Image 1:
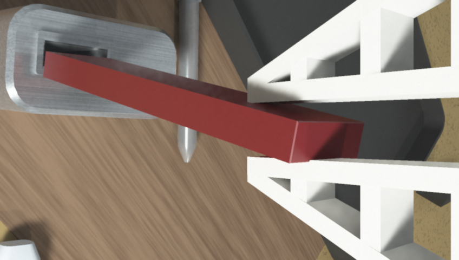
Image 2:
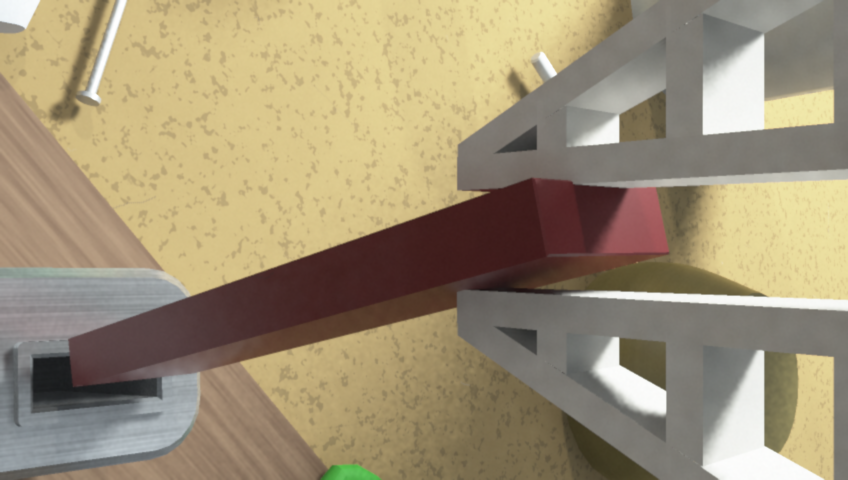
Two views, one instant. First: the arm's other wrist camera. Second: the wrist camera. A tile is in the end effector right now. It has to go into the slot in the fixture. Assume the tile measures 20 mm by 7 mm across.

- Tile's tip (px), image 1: [77, 67]
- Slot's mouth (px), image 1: [78, 57]
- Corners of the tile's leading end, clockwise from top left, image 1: [45, 51], [109, 58], [106, 81], [42, 76]
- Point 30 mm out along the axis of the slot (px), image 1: [138, 55]
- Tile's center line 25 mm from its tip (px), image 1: [126, 81]
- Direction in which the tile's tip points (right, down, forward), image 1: [-0.69, -0.23, 0.69]
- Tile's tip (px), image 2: [132, 357]
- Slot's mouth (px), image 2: [99, 378]
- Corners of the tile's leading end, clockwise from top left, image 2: [67, 339], [186, 330], [192, 373], [72, 387]
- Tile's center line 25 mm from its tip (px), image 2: [225, 330]
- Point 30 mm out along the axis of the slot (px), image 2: [209, 382]
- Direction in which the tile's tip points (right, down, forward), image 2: [-0.70, 0.23, 0.68]
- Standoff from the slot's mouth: 0.51 cm
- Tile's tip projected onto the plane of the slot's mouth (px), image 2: [115, 357]
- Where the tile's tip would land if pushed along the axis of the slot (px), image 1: [68, 67]

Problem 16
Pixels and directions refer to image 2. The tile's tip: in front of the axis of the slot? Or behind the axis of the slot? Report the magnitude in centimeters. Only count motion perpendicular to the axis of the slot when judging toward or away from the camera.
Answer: Behind, 0.25 cm

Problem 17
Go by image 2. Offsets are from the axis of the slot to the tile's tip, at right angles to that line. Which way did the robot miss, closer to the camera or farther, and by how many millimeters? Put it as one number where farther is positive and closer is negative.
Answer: +2.5 mm

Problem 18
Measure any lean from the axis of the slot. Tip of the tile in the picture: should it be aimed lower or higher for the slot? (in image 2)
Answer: higher

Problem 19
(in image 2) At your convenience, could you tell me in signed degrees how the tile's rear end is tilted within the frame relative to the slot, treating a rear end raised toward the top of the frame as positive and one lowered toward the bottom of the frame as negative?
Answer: +9°

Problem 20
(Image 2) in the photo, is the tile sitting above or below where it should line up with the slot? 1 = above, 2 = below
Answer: 1
